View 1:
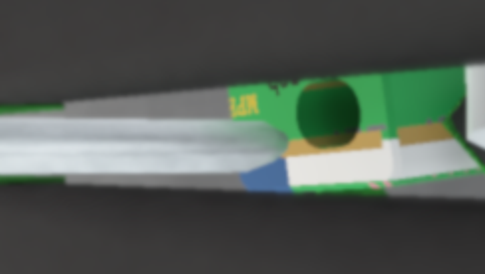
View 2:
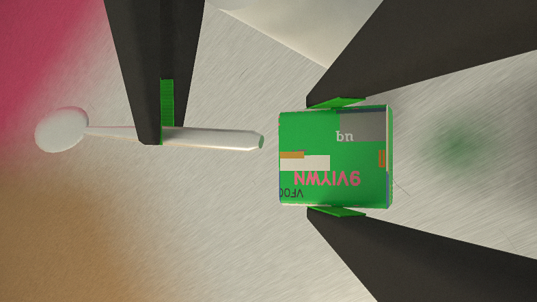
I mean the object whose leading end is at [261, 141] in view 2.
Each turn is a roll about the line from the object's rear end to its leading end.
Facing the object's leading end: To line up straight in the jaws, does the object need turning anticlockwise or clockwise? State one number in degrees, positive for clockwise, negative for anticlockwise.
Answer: -28.0
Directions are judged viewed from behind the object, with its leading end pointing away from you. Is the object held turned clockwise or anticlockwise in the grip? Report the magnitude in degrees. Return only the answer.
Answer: Anticlockwise, 28.0 deg
